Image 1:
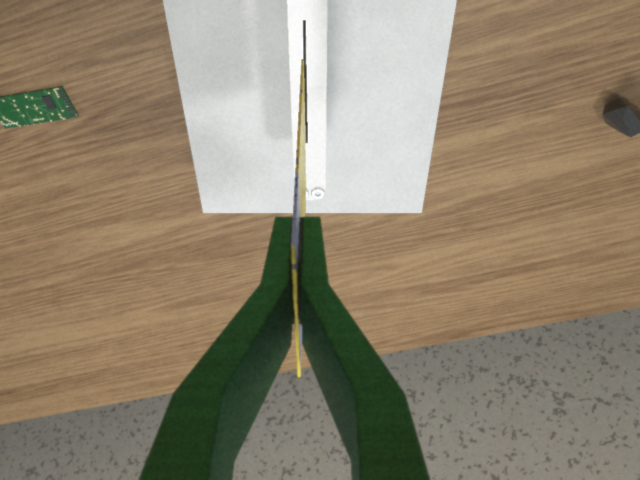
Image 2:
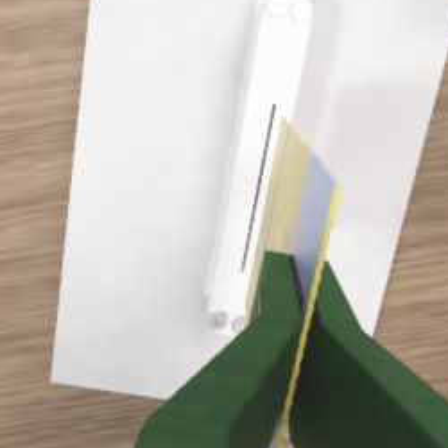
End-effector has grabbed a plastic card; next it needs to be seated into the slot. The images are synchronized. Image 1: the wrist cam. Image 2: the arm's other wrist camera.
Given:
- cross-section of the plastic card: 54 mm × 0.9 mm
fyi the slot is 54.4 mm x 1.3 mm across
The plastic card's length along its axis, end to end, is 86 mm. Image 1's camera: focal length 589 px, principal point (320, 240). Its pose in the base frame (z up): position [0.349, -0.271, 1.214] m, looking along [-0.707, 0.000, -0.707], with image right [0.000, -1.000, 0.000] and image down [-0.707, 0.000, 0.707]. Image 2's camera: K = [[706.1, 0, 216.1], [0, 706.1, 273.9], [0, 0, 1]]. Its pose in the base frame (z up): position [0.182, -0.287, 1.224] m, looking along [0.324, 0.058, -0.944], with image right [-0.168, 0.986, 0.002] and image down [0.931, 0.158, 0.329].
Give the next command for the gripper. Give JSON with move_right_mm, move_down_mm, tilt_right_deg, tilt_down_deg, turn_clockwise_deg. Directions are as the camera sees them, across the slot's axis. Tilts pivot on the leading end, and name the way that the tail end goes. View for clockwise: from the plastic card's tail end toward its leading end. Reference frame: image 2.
{"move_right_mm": 0.0, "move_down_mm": -0.2, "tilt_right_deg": 0, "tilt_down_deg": 0, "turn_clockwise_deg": 0}
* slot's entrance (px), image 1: (305, 86)
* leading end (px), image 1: (304, 127)
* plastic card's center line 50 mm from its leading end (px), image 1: (300, 223)
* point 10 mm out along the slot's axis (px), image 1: (305, 100)
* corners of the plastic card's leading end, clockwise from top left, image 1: (301, 62), (303, 62), (306, 183), (304, 183)
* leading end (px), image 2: (263, 214)
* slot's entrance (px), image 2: (257, 191)
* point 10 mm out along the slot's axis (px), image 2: (259, 198)
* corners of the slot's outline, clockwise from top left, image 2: (272, 106), (276, 107), (244, 269), (240, 269)
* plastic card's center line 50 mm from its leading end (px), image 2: (280, 274)
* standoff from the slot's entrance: 28.5 mm
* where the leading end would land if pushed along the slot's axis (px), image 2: (257, 191)
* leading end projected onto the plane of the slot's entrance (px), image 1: (305, 86)
